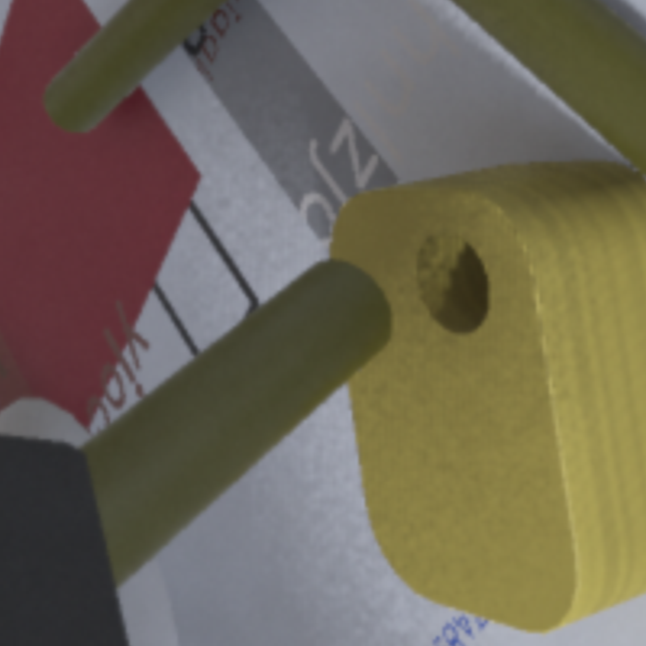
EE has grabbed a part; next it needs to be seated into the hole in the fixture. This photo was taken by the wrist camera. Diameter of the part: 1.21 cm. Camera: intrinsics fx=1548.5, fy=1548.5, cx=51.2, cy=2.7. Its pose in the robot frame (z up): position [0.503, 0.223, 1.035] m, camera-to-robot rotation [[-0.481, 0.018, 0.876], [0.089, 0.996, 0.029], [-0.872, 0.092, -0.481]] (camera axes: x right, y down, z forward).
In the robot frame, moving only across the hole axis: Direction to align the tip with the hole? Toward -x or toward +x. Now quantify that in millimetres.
0.0 mm
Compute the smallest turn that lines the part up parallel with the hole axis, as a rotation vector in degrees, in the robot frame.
[13, 17, 0]
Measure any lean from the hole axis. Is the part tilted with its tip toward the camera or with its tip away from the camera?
It's tilted 13° with its tip away from the camera.
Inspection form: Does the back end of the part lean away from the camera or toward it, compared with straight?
The back end leans 13° toward the camera.
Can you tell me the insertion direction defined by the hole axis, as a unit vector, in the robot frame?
[0.00, 0.00, -1.00]
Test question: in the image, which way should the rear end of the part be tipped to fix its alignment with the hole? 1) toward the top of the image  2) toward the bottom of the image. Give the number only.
1
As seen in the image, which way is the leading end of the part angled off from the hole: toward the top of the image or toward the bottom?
top
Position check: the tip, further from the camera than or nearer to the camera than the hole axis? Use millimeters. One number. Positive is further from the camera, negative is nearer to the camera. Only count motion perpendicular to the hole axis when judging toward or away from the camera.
0.0
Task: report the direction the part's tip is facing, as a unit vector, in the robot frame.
[0.29, -0.22, -0.93]
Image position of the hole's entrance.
(452,282)
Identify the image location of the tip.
(345,308)
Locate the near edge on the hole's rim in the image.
(486,274)
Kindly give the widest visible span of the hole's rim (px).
106
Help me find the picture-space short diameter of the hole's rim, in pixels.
69
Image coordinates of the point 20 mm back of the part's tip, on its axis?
(246,391)
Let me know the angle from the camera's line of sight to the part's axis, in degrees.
43
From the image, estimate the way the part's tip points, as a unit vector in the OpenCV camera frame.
[0.65, -0.30, 0.70]
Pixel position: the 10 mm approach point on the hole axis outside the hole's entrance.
(387,298)
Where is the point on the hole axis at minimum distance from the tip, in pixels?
(345,308)
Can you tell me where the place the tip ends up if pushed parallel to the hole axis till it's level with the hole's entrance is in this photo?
(452,282)
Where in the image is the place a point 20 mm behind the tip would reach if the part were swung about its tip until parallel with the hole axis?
(200,342)
